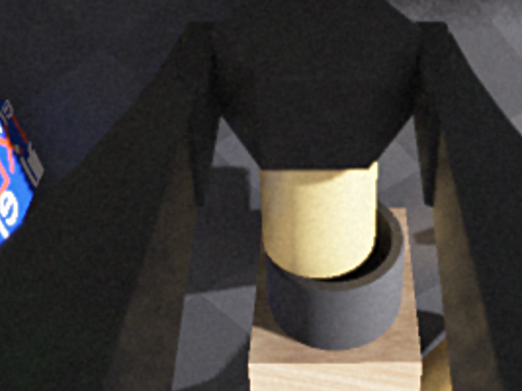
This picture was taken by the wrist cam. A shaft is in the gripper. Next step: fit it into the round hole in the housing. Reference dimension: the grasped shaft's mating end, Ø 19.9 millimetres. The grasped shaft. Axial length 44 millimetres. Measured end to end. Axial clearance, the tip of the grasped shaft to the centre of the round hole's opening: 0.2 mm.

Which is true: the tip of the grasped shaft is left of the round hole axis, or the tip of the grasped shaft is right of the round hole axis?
Left
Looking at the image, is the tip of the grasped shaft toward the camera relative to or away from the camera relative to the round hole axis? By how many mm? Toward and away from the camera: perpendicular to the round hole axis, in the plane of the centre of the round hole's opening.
Away, 0.5 mm
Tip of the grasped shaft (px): (318, 233)
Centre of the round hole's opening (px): (334, 236)
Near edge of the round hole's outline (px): (335, 282)
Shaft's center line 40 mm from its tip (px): (316, 45)
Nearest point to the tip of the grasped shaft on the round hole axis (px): (334, 235)
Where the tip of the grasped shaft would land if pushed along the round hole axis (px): (318, 234)
